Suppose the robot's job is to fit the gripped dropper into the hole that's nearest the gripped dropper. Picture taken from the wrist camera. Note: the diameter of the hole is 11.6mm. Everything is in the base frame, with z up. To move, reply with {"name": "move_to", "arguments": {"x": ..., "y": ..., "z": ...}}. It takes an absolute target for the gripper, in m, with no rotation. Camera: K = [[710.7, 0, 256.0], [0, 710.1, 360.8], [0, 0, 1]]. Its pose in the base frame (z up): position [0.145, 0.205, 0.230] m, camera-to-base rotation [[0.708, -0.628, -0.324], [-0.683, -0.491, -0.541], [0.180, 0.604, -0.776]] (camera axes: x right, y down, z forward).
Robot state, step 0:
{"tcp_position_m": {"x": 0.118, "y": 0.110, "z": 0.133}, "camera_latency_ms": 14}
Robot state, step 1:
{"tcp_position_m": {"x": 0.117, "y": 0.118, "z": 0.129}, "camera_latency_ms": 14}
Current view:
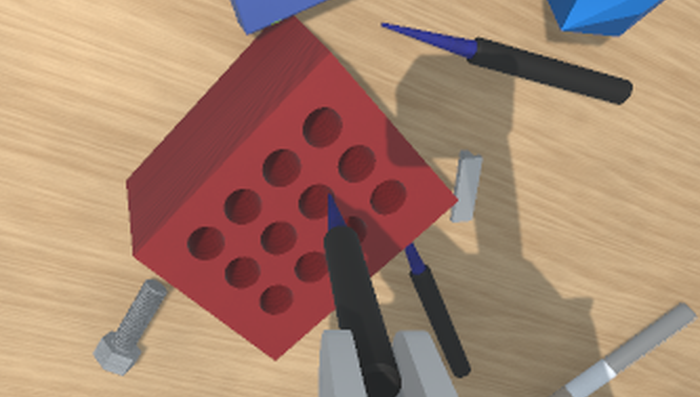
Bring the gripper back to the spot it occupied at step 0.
{"name": "move_to", "arguments": {"x": 0.118, "y": 0.110, "z": 0.133}}
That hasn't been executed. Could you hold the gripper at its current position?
{"name": "move_to", "arguments": {"x": 0.117, "y": 0.118, "z": 0.129}}
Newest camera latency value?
14 ms
